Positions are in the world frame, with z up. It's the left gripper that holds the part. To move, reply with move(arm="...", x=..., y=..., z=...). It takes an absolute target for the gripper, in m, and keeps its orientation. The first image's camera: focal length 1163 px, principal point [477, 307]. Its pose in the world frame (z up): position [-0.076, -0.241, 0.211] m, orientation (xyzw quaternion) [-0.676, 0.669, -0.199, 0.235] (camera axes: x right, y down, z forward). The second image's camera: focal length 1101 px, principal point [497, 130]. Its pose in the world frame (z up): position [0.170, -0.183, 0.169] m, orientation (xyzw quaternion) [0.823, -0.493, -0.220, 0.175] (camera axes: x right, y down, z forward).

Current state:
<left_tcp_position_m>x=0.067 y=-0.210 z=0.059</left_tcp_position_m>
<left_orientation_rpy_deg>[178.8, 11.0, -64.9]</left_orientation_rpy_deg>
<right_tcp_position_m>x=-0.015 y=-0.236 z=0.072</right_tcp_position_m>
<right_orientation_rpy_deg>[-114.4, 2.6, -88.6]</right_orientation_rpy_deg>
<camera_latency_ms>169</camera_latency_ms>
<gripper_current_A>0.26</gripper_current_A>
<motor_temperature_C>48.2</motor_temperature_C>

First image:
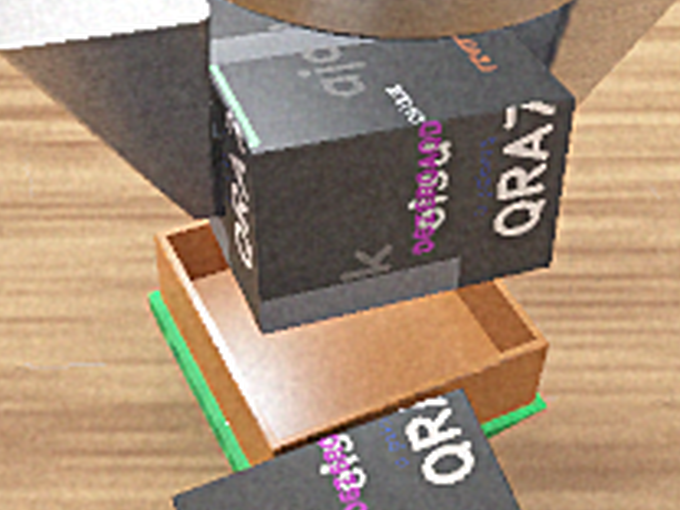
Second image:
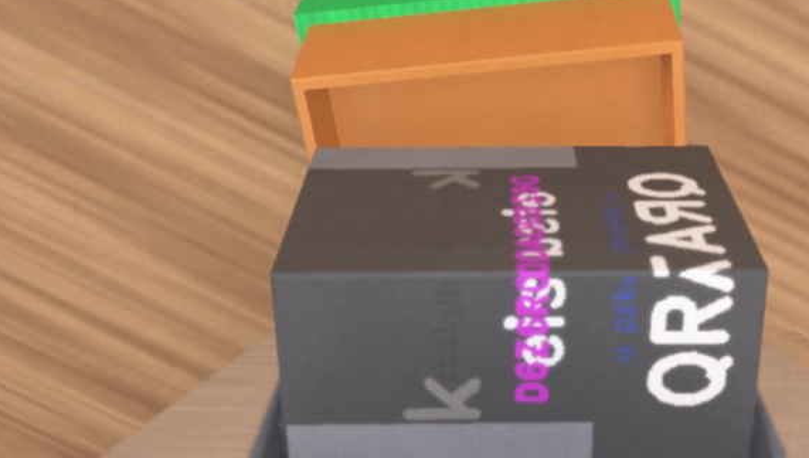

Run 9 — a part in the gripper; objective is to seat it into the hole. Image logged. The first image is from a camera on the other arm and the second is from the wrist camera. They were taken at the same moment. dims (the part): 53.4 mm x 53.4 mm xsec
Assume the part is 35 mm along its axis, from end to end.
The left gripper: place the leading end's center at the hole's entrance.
move(arm="left", x=0.066, y=-0.205, z=0.038)
